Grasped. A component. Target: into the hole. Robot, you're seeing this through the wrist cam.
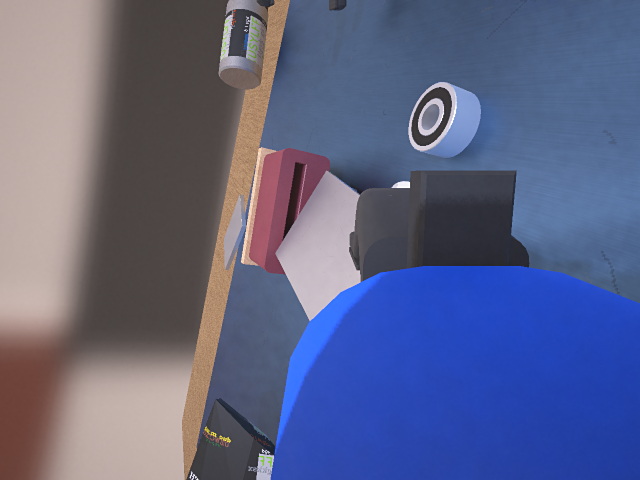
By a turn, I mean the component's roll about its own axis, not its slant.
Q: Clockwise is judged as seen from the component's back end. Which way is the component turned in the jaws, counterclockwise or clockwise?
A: clockwise
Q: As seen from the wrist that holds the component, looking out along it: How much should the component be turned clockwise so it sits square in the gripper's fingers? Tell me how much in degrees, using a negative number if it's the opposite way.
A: -28
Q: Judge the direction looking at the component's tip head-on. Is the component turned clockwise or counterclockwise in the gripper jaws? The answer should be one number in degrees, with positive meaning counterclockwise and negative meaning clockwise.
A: 28
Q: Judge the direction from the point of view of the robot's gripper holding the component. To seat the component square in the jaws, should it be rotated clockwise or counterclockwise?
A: counterclockwise
